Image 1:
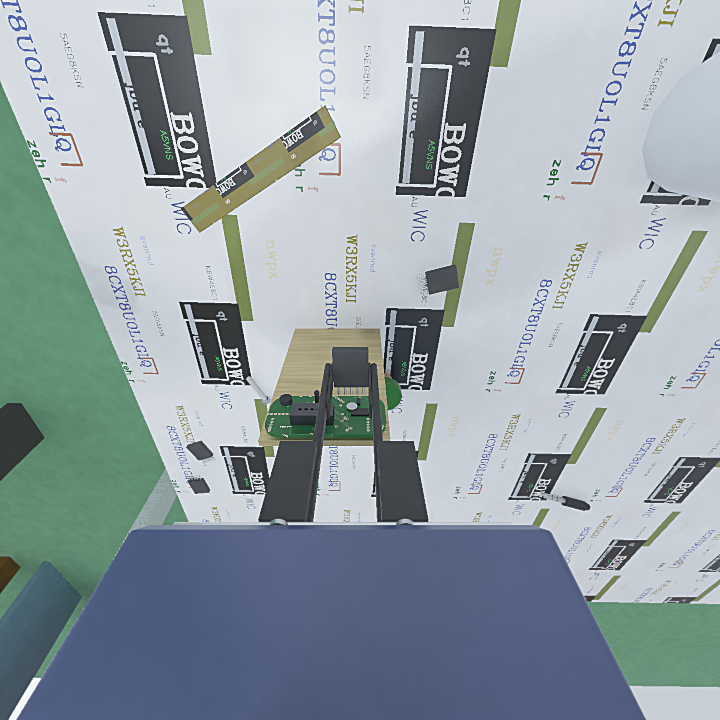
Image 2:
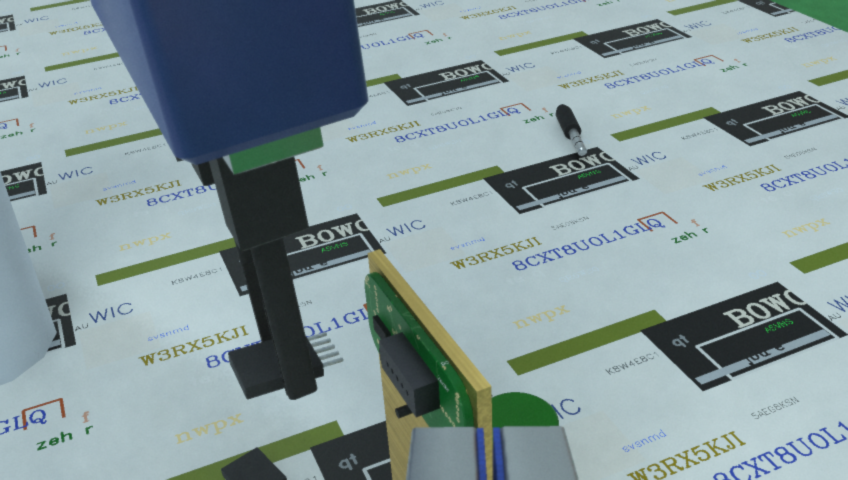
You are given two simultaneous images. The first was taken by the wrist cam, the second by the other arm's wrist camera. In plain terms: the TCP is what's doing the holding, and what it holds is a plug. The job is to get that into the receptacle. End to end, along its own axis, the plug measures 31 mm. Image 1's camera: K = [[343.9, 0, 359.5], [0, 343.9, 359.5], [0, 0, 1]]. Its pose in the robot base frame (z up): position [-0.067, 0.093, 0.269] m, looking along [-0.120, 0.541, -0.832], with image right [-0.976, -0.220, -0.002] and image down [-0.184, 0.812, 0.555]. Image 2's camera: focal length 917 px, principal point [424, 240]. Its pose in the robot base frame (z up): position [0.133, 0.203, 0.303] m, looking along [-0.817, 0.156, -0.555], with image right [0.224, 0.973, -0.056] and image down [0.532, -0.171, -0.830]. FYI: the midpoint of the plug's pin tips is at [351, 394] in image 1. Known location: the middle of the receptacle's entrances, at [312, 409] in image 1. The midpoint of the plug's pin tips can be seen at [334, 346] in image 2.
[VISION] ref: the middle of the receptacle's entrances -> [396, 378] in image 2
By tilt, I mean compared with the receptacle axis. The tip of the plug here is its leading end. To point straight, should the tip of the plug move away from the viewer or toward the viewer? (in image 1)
toward
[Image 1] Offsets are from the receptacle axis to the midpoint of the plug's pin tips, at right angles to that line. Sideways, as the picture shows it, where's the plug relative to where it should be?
Too far right
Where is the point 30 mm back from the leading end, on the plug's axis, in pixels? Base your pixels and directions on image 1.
[350, 350]
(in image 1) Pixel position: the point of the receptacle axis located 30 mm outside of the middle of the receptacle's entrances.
[307, 366]
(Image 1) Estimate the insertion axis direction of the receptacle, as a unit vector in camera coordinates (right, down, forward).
[0.00, 0.83, 0.55]
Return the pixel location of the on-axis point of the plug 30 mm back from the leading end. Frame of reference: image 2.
[240, 374]
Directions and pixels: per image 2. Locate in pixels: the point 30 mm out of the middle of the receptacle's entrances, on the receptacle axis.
[301, 413]
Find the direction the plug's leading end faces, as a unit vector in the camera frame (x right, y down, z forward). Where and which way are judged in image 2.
[0.90, -0.24, 0.37]
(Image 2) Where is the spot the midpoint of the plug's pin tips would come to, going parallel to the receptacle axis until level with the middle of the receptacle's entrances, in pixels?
[366, 335]
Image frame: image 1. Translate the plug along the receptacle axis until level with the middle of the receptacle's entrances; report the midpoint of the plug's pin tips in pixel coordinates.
[351, 408]
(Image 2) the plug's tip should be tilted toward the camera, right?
yes
